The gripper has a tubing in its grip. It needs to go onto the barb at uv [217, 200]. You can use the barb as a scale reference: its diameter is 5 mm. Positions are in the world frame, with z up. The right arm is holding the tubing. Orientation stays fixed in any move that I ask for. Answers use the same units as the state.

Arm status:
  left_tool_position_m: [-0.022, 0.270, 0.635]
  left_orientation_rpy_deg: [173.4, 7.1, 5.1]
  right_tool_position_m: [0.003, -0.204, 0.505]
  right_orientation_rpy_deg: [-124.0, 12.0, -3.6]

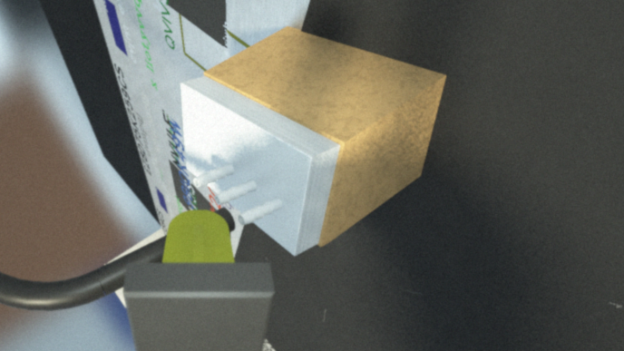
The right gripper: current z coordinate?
0.505 m
